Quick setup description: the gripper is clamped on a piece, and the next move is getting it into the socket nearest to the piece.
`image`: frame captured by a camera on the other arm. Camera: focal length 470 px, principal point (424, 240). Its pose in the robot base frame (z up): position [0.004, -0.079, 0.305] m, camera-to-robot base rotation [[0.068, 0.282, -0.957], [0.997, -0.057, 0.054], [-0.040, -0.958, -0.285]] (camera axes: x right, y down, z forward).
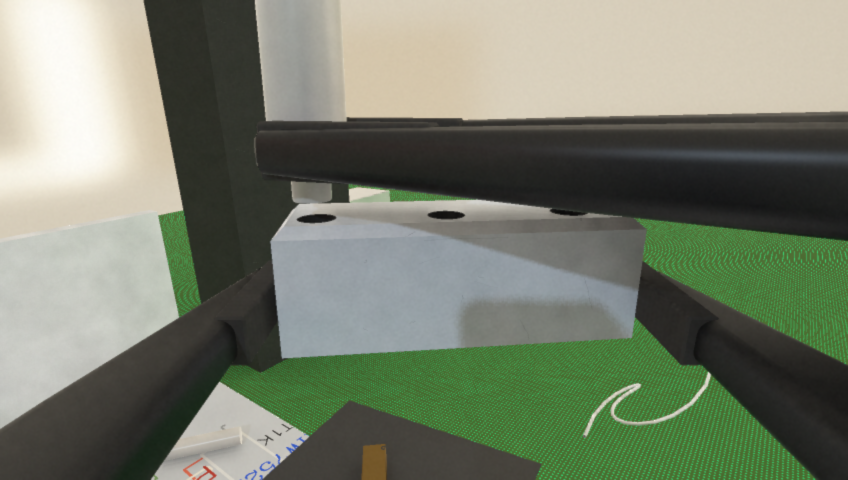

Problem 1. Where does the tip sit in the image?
(312, 199)
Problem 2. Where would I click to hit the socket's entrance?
(316, 218)
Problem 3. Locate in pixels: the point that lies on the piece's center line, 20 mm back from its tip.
(305, 103)
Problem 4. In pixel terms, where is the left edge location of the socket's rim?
(296, 219)
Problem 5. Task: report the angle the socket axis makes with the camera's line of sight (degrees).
77
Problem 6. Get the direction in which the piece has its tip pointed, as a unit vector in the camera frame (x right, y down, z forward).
[0.00, 0.96, 0.28]
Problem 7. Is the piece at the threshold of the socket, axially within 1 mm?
No
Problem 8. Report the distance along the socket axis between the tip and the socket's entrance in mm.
4.9 mm
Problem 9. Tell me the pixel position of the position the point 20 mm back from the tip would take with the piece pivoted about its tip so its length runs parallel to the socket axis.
(305, 103)
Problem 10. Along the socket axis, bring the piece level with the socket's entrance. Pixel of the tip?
(314, 221)
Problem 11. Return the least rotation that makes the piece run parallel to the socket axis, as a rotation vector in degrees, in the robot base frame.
[0, 0, 0]
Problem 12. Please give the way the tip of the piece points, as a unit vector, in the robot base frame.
[0.00, -0.04, -1.00]
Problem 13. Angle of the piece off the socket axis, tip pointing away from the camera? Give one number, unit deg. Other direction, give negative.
0
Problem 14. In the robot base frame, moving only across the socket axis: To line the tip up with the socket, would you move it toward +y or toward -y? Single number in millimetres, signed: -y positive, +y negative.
-0.1
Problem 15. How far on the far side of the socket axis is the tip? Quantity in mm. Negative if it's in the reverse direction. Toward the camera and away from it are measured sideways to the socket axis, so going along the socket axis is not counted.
-3.0
